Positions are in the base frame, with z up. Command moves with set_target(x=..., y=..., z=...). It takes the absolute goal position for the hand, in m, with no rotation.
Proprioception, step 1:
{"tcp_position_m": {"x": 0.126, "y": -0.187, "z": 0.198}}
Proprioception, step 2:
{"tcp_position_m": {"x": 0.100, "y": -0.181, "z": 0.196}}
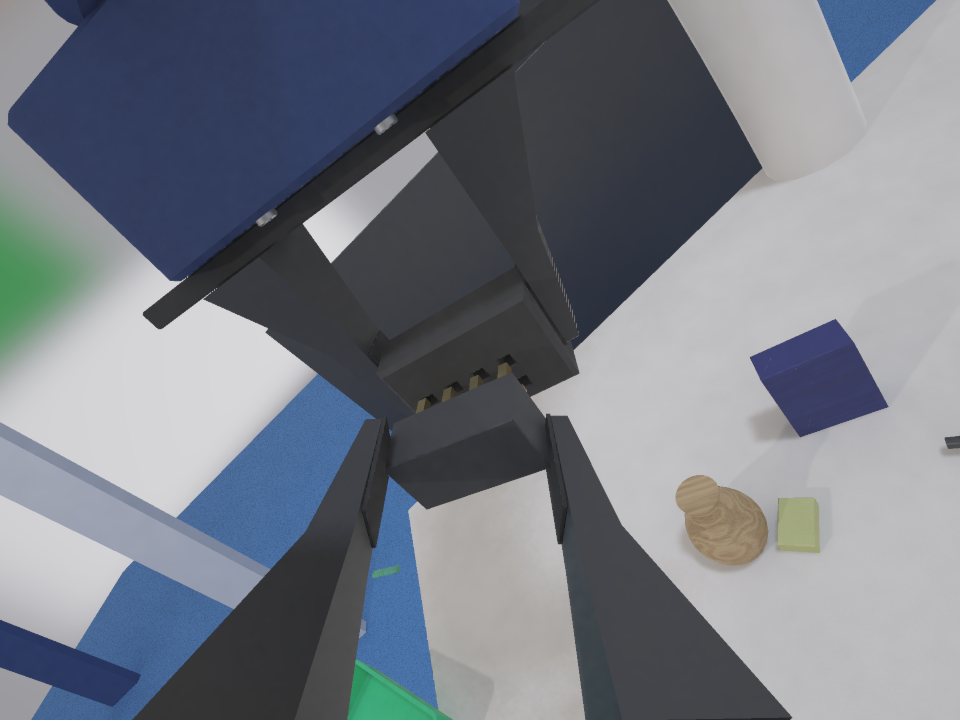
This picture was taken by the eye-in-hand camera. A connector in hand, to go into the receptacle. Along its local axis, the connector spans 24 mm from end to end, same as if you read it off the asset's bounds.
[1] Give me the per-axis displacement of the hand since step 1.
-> {"x": -0.026, "y": 0.006, "z": -0.002}
